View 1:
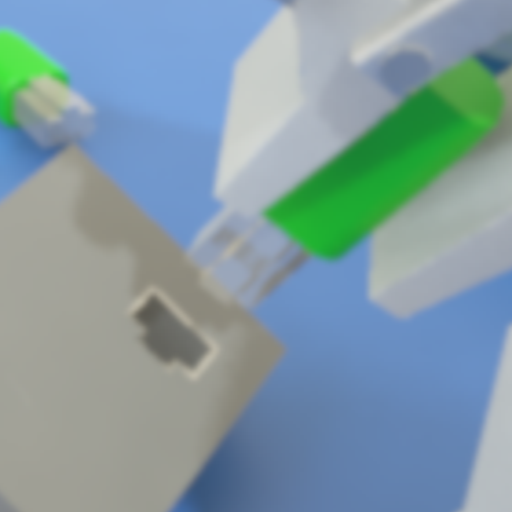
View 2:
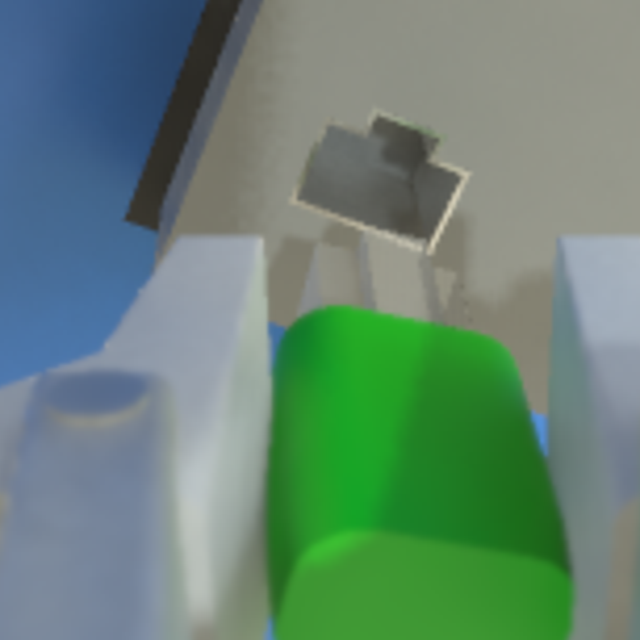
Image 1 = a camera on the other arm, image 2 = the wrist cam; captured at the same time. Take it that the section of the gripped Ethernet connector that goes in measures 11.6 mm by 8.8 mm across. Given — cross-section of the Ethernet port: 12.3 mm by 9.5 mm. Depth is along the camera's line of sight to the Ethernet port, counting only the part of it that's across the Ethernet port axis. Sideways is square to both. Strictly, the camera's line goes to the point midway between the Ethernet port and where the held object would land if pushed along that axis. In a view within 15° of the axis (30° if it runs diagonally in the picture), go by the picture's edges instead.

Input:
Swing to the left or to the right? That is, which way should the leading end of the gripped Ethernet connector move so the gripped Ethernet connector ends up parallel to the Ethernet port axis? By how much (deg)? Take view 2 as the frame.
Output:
0°
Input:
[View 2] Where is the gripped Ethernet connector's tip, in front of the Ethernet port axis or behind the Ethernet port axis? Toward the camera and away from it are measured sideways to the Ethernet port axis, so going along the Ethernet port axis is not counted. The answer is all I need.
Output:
Behind
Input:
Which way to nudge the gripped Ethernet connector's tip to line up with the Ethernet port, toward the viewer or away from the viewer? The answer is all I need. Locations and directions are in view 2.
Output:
Toward
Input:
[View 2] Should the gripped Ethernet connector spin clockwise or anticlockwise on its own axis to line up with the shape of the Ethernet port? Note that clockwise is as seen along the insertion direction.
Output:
Clockwise
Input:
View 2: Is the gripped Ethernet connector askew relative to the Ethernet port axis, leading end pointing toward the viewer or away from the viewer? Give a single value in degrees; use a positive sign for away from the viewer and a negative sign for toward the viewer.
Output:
0
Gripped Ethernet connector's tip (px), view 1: [223, 272]
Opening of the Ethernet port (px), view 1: [172, 332]
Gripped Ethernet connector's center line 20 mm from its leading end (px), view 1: [319, 183]
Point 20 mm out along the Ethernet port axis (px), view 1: [259, 252]
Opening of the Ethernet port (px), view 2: [379, 187]
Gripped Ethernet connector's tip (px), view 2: [376, 291]
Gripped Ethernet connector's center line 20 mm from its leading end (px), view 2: [397, 425]
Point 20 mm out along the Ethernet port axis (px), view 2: [399, 296]
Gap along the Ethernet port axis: 10.1 mm
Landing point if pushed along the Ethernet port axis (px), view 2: [368, 238]
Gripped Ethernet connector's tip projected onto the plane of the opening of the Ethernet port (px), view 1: [182, 311]
